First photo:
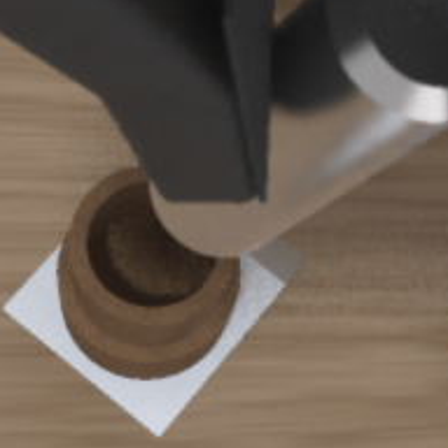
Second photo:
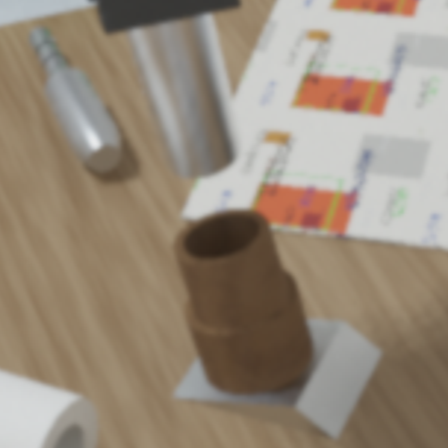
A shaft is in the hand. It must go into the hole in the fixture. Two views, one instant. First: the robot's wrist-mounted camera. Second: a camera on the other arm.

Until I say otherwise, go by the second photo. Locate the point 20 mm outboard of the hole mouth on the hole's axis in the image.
(196, 154)
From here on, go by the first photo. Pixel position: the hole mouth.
(153, 243)
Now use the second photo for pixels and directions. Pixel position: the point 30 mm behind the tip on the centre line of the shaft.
(172, 41)
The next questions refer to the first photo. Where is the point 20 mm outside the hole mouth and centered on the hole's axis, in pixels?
(158, 200)
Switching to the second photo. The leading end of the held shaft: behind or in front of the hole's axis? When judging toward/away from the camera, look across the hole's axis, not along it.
in front
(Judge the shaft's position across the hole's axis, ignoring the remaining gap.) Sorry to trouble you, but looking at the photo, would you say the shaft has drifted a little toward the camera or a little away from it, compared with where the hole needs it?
toward
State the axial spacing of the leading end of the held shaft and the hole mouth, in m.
0.022 m
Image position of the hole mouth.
(221, 235)
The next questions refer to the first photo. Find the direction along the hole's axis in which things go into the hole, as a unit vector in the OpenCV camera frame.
[-0.15, 0.26, 0.95]
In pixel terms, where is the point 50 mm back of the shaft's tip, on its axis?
(411, 32)
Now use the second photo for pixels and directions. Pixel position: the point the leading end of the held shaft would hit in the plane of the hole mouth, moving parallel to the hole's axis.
(231, 248)
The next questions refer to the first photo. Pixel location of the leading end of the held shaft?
(214, 190)
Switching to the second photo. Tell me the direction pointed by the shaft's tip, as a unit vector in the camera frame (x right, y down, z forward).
[0.17, 0.66, 0.73]
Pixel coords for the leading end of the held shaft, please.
(204, 157)
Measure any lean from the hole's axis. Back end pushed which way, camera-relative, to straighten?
Away from the camera.
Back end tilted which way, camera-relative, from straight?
Toward the camera.
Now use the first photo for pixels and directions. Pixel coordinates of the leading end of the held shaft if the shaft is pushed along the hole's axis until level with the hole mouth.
(202, 239)
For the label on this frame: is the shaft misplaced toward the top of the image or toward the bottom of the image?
Top
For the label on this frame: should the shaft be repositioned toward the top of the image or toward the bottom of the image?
Bottom
